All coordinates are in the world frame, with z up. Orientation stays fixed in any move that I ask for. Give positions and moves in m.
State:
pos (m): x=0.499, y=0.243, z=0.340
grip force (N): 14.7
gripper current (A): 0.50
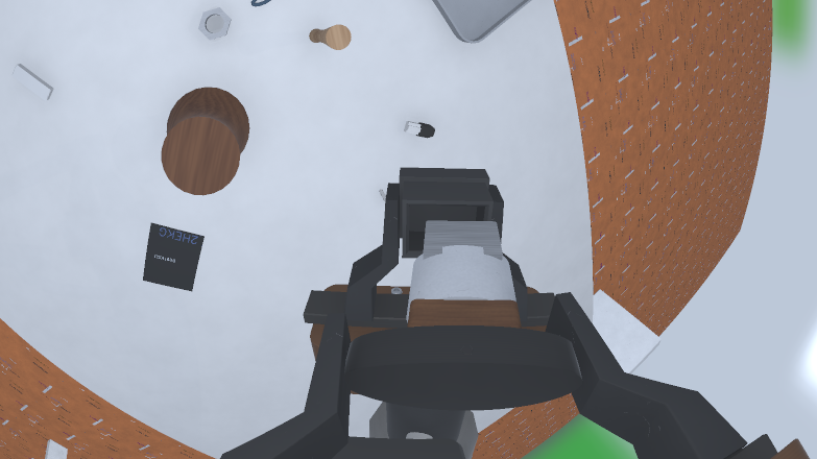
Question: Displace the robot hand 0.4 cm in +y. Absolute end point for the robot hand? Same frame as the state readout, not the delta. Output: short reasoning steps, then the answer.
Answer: Now at x=0.499, y=0.243, z=0.340
Move by x=0.000, y=0.004, z=0.000
x: 0.499 + 0.000 = 0.499
y: 0.243 + 0.004 = 0.247
z: 0.340 + 0.000 = 0.340
=> x=0.499, y=0.247, z=0.340

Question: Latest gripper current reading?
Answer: 0.50 A
